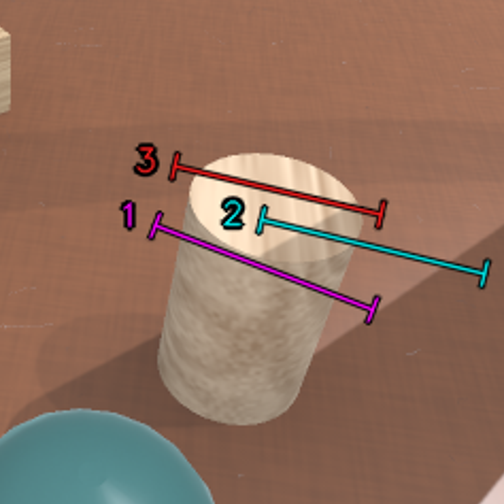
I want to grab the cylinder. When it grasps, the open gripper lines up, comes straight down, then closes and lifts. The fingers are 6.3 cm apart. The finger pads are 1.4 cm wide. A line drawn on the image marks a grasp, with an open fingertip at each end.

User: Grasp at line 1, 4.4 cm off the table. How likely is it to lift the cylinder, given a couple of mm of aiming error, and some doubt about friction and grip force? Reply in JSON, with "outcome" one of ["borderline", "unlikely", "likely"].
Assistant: {"outcome": "likely"}
